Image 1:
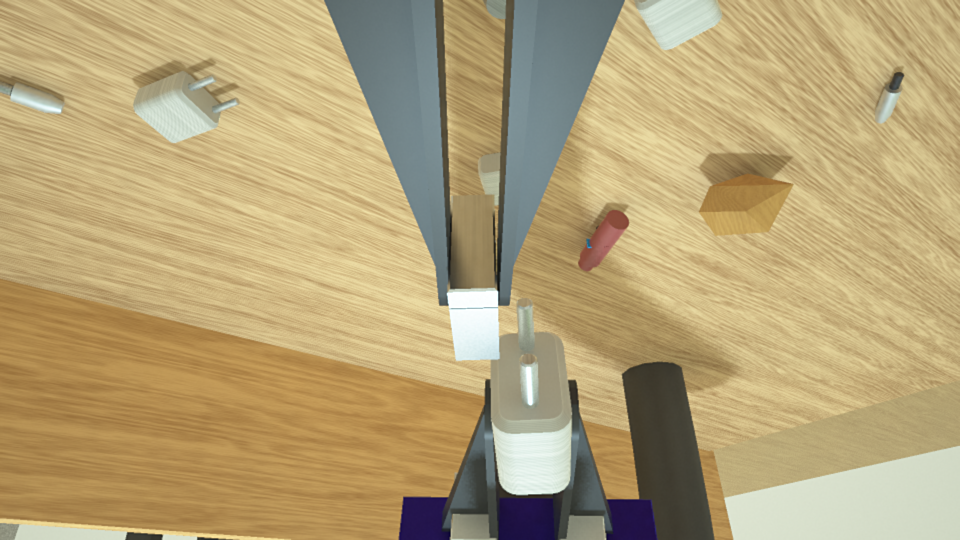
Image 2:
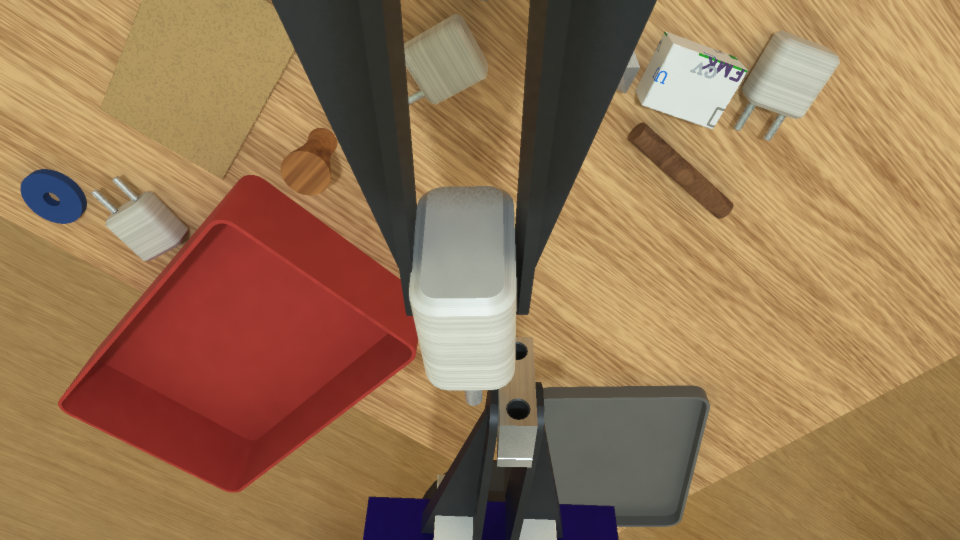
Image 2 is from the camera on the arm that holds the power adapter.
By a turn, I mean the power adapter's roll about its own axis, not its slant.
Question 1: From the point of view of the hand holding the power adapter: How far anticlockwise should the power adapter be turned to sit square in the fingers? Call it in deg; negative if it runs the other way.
2

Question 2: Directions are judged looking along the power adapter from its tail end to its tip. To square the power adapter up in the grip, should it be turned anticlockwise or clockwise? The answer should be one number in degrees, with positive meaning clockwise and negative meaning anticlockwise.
-2

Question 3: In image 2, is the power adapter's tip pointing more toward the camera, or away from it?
Away

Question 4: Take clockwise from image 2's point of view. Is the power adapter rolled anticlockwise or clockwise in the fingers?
Clockwise
